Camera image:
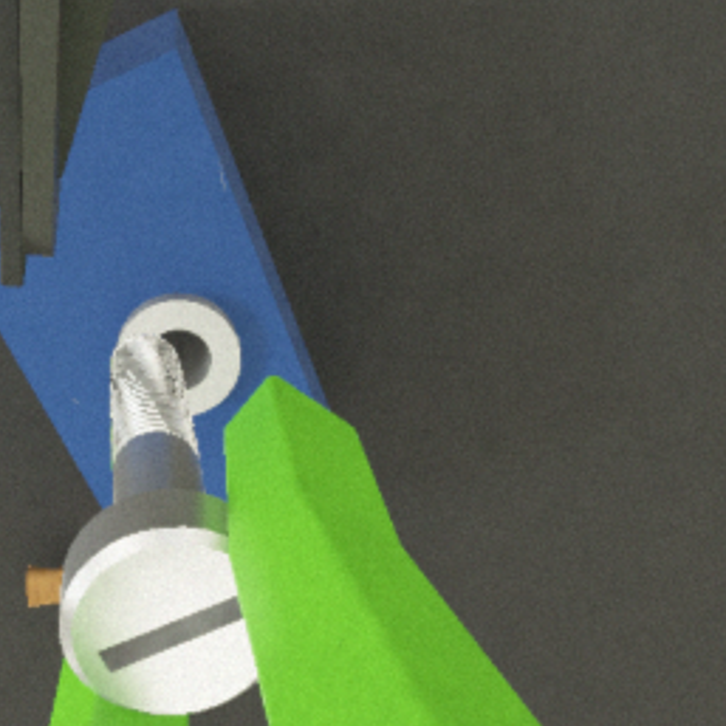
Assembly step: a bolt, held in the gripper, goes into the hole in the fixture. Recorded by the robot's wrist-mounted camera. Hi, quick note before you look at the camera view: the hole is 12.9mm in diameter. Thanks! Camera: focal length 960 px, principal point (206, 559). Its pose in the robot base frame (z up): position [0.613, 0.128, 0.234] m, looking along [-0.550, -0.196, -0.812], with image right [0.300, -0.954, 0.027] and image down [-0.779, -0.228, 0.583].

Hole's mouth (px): (178, 360)
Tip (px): (145, 366)
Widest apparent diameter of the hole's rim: 66 px
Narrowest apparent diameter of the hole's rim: 62 px
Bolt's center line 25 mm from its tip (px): (151, 424)
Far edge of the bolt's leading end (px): (144, 398)
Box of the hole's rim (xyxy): [145, 329, 211, 391]
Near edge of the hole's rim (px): (179, 329)
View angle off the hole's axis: 24 deg
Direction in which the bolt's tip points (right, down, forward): [-0.09, -0.51, 0.85]
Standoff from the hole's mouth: 23 mm
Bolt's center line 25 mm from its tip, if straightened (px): (140, 438)
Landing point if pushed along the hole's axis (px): (148, 315)
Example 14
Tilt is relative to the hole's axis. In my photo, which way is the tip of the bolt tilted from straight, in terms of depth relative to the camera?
Away from the camera
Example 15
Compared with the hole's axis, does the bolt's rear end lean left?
No
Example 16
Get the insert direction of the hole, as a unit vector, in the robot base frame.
[0.00, 0.00, -1.00]
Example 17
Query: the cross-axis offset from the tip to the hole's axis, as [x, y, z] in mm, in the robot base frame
[-7.1, -8.1, 0.0]
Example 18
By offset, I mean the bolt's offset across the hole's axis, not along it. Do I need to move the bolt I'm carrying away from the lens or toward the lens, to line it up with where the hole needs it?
I need to move it away from the lens.
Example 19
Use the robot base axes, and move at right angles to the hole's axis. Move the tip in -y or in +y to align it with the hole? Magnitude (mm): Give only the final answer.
-y, 8 mm
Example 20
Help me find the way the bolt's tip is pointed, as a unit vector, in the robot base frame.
[-0.10, 0.04, -0.99]
